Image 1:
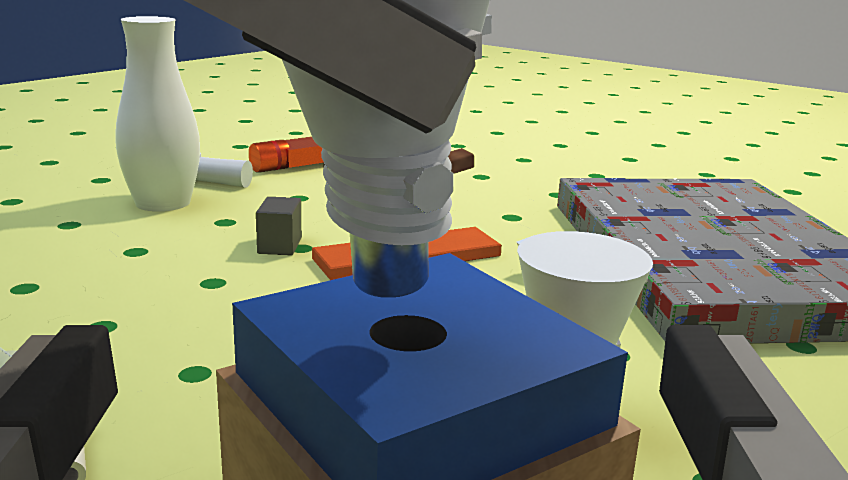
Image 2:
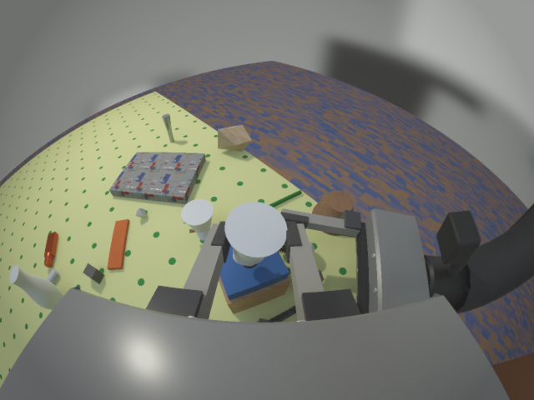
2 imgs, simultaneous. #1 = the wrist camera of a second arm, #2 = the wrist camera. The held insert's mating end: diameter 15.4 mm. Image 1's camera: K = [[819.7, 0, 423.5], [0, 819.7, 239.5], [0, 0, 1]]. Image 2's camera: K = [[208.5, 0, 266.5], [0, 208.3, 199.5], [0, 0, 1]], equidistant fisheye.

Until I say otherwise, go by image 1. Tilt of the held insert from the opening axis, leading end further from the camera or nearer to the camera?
Further
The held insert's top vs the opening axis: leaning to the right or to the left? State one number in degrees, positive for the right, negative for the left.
-4
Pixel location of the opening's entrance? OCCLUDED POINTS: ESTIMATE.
(408, 332)
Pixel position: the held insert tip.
(391, 278)
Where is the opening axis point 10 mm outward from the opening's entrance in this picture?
(409, 288)
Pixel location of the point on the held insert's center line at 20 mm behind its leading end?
(386, 188)
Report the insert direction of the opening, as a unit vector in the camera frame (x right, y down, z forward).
[-0.04, 0.93, 0.36]
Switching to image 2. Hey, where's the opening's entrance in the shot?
(249, 260)
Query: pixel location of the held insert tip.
(248, 258)
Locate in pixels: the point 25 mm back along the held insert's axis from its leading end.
(251, 248)
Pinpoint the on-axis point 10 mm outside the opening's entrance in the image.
(249, 256)
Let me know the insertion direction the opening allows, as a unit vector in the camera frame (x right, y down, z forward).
[-0.04, 0.66, 0.75]
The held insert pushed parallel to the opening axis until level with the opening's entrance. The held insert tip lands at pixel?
(249, 264)
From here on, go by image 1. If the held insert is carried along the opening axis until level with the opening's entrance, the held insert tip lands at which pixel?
(389, 333)
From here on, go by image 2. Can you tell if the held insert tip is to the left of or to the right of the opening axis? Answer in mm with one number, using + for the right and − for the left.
-0.5
